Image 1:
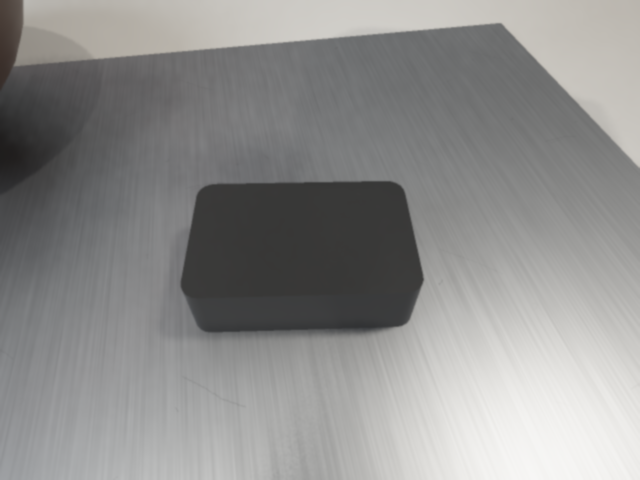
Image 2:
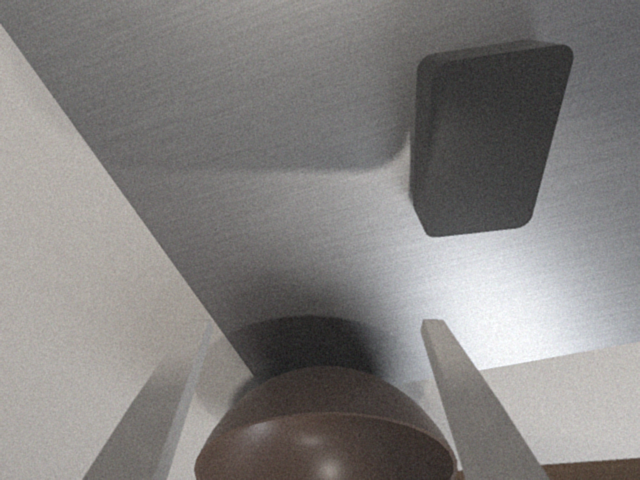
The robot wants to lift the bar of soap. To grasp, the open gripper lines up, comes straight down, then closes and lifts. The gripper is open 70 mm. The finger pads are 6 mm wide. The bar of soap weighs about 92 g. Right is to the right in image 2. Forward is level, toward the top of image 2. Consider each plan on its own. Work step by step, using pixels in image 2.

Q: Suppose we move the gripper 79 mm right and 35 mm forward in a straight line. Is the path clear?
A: Path of the gripper's tip: (316, 324) to (602, 237)
Height above the table: 97 mm to 97 mm
Nothing is in the way.
Answer: Yes

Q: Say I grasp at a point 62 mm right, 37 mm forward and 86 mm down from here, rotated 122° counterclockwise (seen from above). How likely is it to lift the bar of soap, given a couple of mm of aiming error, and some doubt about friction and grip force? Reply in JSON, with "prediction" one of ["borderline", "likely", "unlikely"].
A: Open fingertips: (417, 62) and (468, 188)
Their height above the table: 11 mm
Way in: a finger hits the bar of soap at (486, 205).
Answer: {"prediction": "unlikely"}
